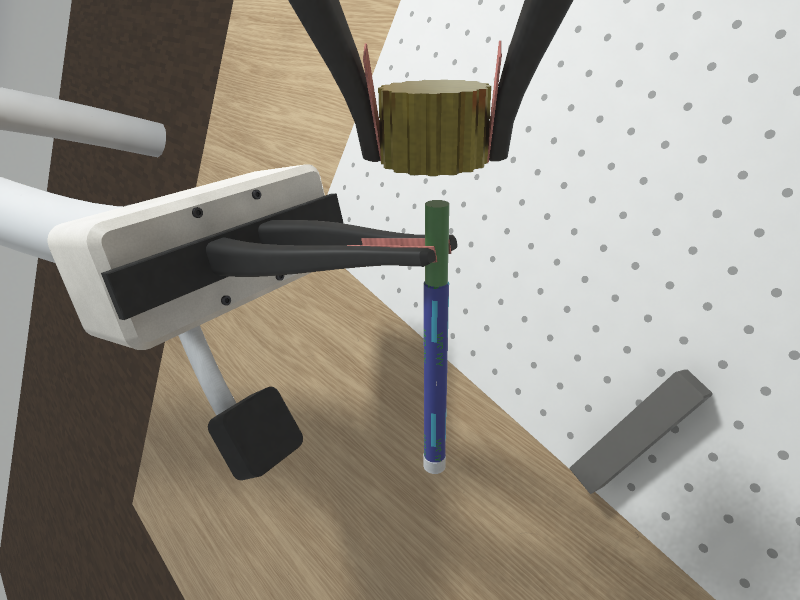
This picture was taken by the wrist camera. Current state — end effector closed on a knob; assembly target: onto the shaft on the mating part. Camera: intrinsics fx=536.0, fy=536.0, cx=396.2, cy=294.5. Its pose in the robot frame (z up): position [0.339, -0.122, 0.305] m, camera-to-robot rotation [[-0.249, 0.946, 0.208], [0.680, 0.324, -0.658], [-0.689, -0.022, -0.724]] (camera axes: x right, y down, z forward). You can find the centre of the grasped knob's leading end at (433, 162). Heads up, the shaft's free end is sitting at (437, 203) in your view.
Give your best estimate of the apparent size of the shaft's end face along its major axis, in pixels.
24 px
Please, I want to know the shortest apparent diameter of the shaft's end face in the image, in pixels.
8 px
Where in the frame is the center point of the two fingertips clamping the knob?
(434, 156)
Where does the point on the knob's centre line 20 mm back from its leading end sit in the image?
(434, 95)
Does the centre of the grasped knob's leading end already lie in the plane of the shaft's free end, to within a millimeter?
No
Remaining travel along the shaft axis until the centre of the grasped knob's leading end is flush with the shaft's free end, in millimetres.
14.6 mm
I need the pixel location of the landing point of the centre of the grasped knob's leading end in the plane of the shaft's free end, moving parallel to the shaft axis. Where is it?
(433, 206)
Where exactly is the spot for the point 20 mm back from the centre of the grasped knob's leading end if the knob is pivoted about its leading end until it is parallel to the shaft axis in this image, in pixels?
(434, 95)
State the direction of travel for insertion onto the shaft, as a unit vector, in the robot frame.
[0.93, 0.00, -0.37]
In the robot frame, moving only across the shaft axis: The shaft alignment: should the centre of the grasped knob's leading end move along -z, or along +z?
-z
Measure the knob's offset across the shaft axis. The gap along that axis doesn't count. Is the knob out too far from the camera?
No
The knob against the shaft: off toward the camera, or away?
toward the camera
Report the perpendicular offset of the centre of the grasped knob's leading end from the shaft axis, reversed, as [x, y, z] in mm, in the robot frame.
[-1.1, -1.0, -2.7]
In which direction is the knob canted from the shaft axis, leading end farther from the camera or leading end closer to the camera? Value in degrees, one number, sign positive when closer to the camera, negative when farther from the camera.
0
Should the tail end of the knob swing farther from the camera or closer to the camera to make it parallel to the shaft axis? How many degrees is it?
0°
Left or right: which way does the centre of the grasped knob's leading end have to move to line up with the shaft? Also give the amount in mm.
Right, 1.2 mm
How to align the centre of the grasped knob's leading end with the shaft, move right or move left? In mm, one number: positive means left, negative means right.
-1.2
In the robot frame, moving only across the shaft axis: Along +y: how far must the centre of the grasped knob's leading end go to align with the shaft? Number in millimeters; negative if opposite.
-1.0
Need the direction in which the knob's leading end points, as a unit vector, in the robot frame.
[0.93, 0.00, -0.38]
